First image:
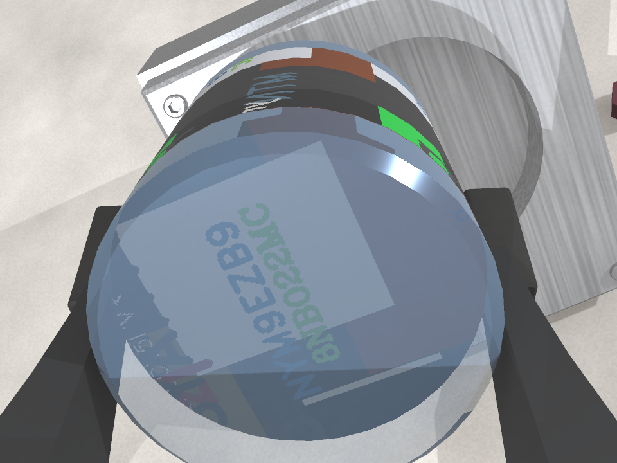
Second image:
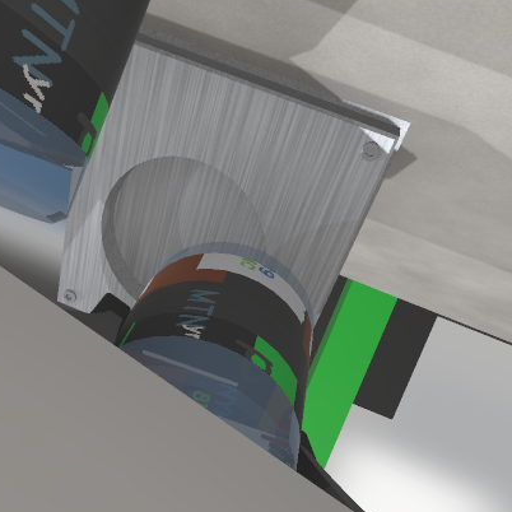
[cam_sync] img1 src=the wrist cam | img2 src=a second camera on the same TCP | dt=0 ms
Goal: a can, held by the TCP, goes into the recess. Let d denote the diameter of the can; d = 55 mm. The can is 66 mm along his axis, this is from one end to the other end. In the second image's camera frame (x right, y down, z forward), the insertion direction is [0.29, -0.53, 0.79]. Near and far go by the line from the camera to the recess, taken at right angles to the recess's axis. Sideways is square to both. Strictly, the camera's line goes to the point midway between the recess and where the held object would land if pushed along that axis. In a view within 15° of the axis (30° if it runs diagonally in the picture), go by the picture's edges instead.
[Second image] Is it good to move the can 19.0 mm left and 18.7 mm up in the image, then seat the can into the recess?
No. Tilt the can's back end 4.3° left and 2.7° up in the image, pivoting on its leading end. Then make that move, and push it straight in.
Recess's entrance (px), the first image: (420, 163)
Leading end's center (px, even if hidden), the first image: (306, 170)
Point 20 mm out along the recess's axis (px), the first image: (440, 195)
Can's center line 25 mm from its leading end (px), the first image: (303, 216)
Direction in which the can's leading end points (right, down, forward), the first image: [0.02, -0.41, 0.91]
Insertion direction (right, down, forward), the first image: [-0.07, -0.40, 0.91]
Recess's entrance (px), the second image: (180, 246)
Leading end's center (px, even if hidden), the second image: (227, 319)
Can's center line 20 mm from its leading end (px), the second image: (215, 354)
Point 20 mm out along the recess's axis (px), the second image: (158, 271)
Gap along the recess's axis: 9.7 mm
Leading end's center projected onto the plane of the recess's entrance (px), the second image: (235, 305)
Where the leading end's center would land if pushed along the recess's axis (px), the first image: (303, 156)
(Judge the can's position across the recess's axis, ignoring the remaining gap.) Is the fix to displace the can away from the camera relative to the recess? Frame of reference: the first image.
Yes
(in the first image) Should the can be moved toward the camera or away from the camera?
away from the camera
